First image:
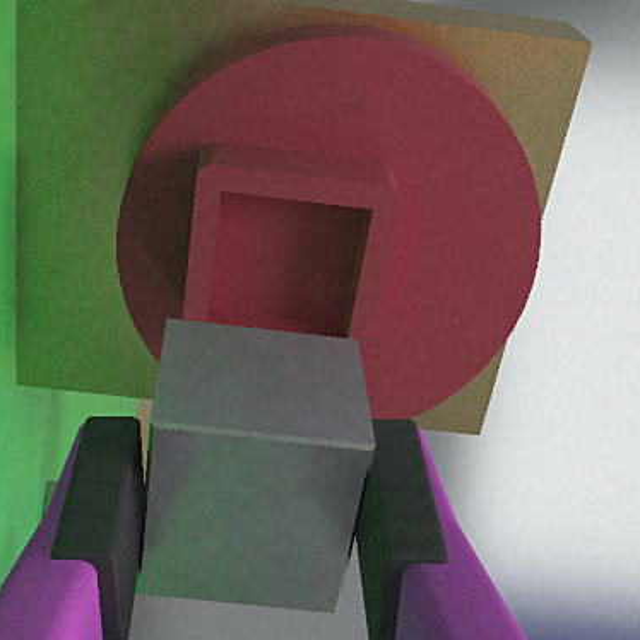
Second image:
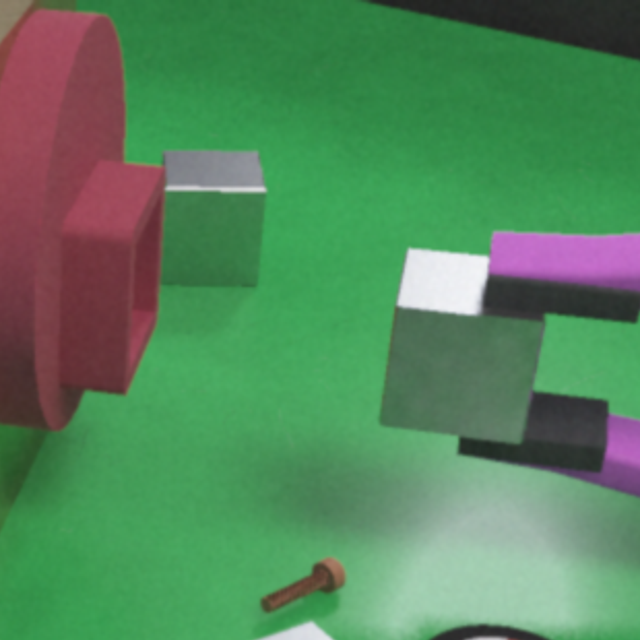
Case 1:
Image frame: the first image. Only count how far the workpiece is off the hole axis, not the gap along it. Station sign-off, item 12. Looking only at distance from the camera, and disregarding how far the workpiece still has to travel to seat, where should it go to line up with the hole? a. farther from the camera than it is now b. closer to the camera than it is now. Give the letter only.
a
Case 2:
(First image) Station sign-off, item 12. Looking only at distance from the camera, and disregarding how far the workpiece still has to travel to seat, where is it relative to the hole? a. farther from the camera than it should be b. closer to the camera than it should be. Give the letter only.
b
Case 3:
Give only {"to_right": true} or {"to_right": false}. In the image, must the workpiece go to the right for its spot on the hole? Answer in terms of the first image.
{"to_right": true}
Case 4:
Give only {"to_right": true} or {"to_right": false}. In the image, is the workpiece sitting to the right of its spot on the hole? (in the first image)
{"to_right": false}
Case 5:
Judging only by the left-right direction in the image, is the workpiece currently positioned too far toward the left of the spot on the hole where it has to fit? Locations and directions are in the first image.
Yes
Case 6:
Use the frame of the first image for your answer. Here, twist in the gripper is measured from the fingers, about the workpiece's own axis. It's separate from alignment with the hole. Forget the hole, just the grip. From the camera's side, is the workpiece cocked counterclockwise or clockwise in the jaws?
clockwise
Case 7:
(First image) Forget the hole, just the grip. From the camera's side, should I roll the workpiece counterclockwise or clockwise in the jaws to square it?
counterclockwise
